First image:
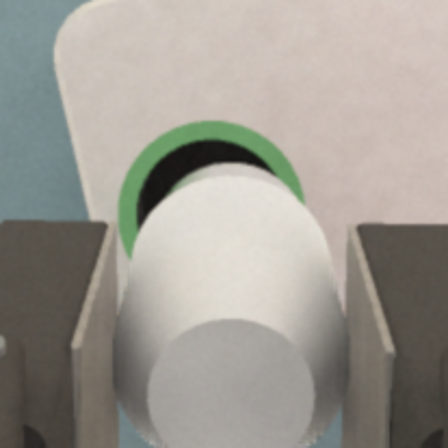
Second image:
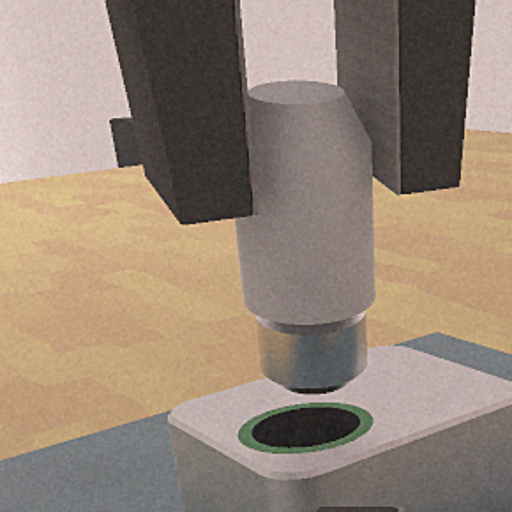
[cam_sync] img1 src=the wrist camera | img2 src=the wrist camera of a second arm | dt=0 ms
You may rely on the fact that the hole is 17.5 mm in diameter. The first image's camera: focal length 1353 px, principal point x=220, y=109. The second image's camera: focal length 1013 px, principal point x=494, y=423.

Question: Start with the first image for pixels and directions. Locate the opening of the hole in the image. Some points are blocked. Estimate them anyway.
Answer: x=211, y=214
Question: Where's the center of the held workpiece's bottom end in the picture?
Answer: x=230, y=231
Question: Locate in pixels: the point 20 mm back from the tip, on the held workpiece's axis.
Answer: x=230, y=292
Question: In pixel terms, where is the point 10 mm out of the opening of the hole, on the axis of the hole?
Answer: x=211, y=222
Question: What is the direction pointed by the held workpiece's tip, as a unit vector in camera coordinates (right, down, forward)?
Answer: [0.01, -0.20, 0.98]
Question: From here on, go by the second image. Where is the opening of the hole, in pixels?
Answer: x=306, y=426
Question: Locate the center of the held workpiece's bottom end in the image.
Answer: x=315, y=376
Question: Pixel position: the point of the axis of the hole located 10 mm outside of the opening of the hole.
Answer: x=298, y=368
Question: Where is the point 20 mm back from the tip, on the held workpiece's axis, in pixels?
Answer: x=307, y=258
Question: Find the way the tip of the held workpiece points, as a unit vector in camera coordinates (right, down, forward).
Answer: [-0.04, 0.85, 0.53]
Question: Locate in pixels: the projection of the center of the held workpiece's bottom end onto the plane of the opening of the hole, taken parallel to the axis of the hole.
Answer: x=321, y=425
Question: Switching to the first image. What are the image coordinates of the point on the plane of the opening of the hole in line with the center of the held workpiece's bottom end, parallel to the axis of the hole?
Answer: x=230, y=223
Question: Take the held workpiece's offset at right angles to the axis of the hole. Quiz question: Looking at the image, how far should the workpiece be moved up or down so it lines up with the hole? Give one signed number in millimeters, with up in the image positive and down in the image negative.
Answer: +1.1 mm
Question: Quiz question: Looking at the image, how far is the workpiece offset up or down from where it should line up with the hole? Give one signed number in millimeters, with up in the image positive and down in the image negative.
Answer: -1.1 mm
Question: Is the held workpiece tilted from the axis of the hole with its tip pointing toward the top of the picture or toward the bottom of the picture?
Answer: Up
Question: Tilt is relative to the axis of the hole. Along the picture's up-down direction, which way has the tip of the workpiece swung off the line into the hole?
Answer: Upward
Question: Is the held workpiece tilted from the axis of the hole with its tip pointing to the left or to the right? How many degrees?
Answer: 0 deg
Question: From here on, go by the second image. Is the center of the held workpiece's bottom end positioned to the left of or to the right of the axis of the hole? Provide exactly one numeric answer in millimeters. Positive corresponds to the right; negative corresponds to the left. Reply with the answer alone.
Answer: +2.4
